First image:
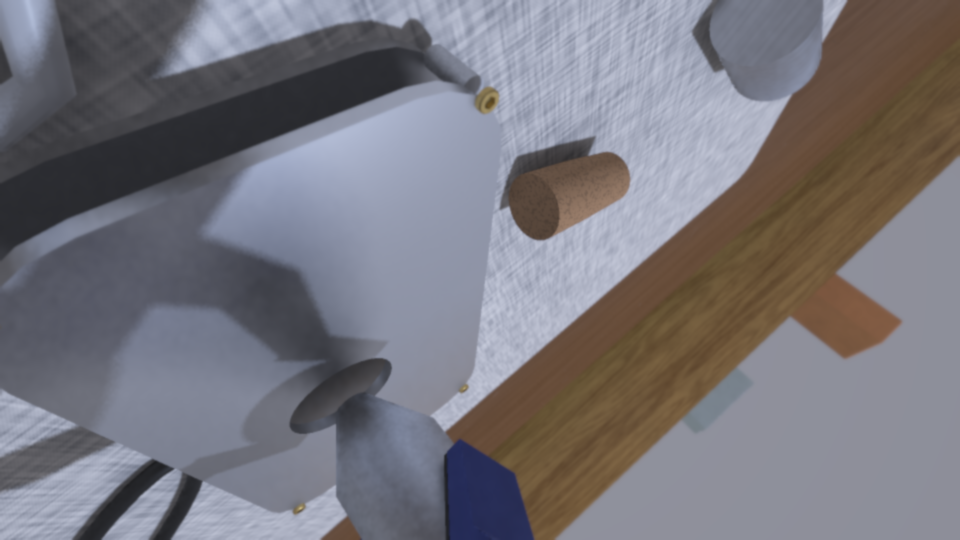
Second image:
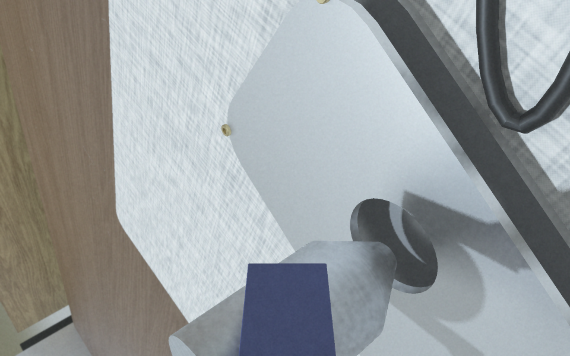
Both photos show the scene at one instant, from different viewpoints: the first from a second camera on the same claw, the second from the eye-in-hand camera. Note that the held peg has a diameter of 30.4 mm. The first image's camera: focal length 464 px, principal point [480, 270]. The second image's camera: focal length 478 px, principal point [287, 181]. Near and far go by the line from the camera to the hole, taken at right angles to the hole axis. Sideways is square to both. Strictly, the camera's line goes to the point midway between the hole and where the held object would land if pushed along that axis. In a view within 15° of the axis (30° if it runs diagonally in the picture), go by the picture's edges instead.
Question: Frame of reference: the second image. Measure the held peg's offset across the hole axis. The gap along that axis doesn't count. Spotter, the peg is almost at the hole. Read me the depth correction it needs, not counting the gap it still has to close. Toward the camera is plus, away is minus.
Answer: +1 mm
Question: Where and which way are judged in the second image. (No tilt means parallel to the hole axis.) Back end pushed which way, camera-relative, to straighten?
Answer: Toward the camera.
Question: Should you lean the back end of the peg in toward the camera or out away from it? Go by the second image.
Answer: toward
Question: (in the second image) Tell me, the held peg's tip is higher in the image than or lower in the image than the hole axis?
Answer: Lower
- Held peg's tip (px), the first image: [351, 404]
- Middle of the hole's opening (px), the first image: [344, 396]
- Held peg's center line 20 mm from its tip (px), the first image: [392, 463]
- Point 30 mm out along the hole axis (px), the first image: [402, 488]
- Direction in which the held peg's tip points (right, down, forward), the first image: [-0.65, -0.65, 0.41]
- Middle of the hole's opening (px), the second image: [390, 246]
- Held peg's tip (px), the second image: [383, 256]
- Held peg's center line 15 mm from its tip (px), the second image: [348, 283]
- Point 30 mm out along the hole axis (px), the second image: [318, 302]
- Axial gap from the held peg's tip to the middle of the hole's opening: 0.004 m
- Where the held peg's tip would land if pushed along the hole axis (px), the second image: [391, 250]
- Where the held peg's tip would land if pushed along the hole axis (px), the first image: [344, 394]
